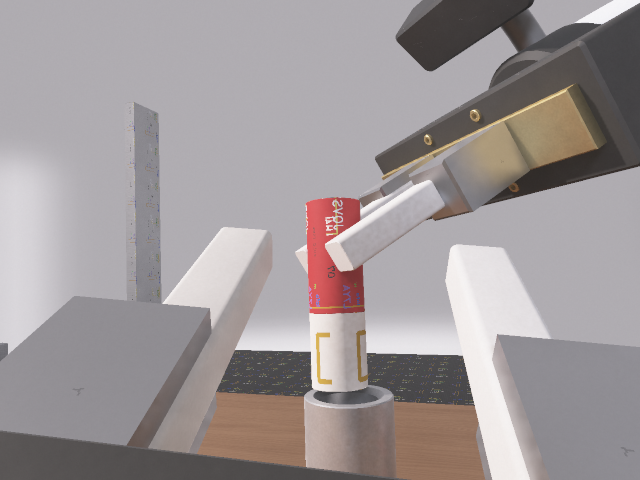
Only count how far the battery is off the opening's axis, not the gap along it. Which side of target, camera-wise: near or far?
Far.
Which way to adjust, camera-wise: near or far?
Near.
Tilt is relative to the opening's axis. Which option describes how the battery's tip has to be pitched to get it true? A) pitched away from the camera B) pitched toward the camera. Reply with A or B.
A
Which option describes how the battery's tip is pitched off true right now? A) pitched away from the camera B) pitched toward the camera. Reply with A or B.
B
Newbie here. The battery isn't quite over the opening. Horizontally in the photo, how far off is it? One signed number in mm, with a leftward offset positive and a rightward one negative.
+3.0 mm
